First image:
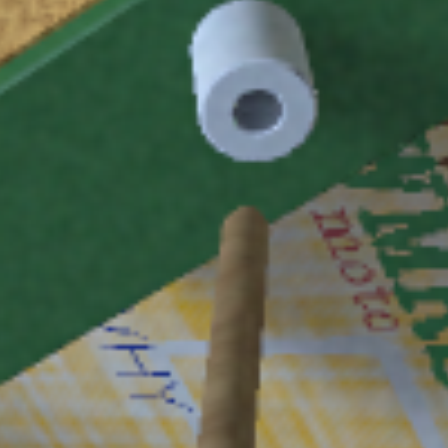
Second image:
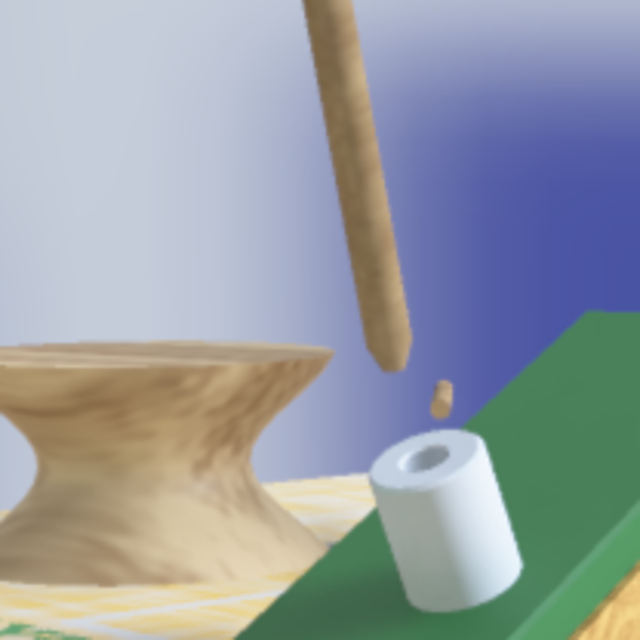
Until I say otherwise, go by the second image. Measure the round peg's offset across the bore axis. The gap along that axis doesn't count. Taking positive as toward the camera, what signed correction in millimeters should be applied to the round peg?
+7.3 mm
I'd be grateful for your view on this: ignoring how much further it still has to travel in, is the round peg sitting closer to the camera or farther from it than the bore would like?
farther
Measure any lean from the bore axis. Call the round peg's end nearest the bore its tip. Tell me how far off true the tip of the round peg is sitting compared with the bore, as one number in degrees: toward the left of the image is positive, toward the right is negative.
7°
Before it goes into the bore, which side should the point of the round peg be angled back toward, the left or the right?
It should be angled back toward the right.
